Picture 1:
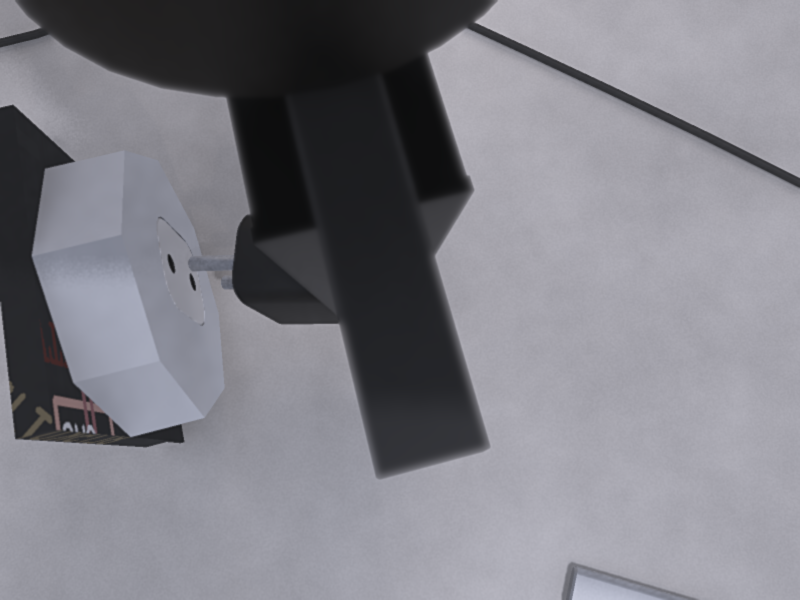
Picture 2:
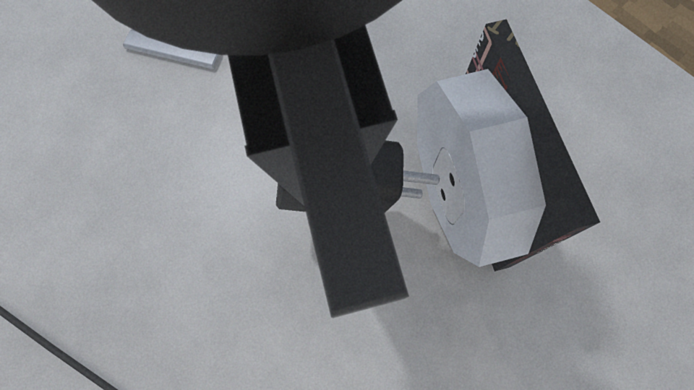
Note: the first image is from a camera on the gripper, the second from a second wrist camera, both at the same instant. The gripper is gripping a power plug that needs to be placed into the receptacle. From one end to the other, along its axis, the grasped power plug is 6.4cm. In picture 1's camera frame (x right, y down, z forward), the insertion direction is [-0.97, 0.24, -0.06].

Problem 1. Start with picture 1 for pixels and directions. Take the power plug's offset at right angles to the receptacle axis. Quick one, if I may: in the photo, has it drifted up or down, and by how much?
Down, 1.9 mm
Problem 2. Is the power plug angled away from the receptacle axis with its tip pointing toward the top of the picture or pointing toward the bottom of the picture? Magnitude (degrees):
up, 11°
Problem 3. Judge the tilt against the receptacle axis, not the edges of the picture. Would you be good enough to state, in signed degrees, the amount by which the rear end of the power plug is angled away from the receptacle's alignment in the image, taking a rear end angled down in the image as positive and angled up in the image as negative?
+11°
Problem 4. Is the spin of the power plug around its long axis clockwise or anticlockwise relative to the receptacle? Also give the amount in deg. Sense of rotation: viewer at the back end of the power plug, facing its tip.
clockwise, 2°
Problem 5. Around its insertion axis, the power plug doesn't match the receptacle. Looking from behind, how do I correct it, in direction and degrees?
Counter-clockwise by 2°
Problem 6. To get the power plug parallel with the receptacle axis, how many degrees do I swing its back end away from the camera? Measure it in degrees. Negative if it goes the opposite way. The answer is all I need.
+18
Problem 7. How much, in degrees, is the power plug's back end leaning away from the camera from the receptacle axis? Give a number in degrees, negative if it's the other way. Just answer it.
-18
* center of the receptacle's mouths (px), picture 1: (182, 273)
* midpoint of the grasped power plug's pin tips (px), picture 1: (208, 273)
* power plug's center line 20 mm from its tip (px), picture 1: (270, 272)
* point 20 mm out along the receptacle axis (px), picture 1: (248, 257)
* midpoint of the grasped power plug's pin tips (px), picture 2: (429, 187)
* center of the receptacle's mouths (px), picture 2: (447, 187)
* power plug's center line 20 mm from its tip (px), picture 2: (384, 182)
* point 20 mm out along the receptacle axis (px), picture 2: (402, 198)
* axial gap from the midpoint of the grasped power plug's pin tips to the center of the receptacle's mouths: 7.4 mm
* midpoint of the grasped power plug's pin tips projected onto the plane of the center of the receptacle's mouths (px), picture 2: (445, 183)
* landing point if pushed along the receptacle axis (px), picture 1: (183, 279)
